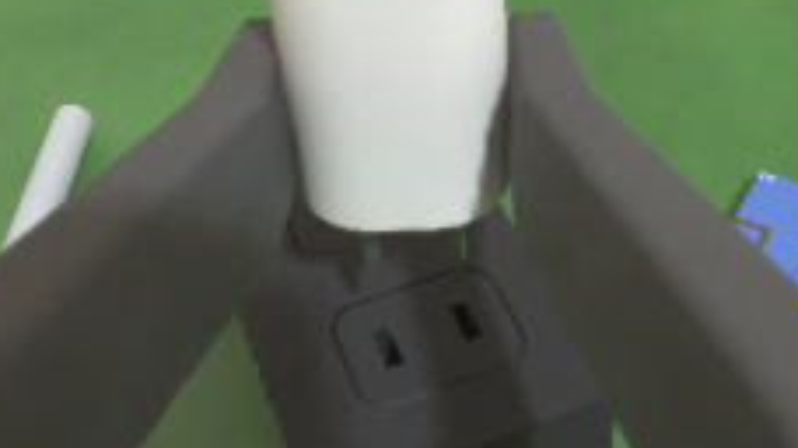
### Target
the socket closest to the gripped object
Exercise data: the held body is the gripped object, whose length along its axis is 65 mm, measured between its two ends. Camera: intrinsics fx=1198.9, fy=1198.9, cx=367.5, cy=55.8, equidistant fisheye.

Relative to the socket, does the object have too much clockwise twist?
Yes.

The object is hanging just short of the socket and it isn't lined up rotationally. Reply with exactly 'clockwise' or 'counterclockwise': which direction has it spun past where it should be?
clockwise

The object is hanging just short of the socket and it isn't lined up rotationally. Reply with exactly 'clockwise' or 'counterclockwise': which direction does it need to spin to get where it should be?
counterclockwise

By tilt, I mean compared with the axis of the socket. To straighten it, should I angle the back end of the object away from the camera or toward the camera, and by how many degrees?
Toward the camera, 2 degrees

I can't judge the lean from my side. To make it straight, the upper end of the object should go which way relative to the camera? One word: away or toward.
toward

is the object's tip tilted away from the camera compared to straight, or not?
no

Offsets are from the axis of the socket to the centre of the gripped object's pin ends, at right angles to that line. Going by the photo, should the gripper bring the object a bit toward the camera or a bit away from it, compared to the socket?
A bit toward the camera, 3.4 mm.

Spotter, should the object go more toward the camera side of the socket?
Yes

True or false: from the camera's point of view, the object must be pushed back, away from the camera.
False
